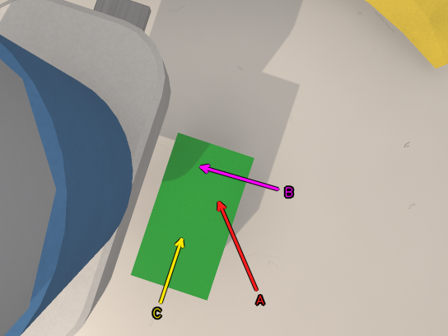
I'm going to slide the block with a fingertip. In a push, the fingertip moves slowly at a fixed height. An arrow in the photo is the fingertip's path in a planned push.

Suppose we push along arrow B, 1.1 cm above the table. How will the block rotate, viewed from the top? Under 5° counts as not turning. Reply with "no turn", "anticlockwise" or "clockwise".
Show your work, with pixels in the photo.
The push goes from (277, 189) to (201, 167).
In the photo, it goes mostly left.
The center of mass is at (192, 209).
The push's line passes above the center of mass.
Pushing left, above the center of mass, turns it counterclockwise.
Answer: anticlockwise
